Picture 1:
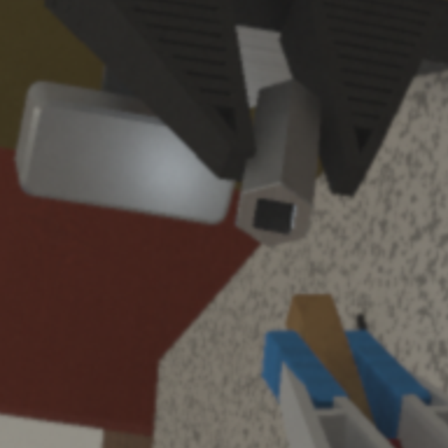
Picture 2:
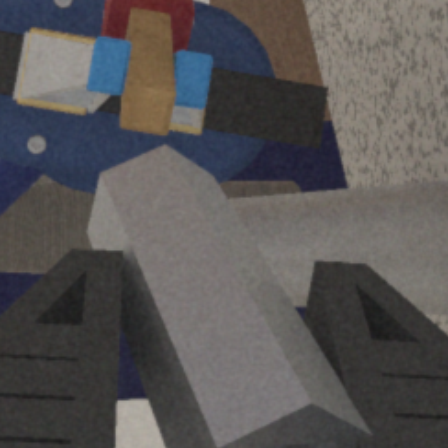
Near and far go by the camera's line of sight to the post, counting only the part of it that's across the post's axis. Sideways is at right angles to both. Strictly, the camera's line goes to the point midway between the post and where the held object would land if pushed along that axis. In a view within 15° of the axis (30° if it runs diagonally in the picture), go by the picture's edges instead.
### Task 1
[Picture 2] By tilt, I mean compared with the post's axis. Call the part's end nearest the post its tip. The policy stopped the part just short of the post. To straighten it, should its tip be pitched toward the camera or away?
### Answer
Its tip should be pitched away from the camera.
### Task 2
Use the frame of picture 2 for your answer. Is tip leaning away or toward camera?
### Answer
toward
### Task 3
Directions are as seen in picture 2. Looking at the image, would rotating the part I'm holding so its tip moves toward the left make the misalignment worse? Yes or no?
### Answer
Yes
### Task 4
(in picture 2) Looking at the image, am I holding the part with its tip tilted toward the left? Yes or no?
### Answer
Yes
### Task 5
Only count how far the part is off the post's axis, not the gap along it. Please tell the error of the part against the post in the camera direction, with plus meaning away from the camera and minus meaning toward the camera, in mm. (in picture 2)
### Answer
-1.2 mm
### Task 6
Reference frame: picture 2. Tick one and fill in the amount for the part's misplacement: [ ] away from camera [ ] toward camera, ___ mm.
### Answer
Toward camera, 1.2 mm
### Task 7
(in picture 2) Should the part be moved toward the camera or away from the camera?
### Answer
away from the camera
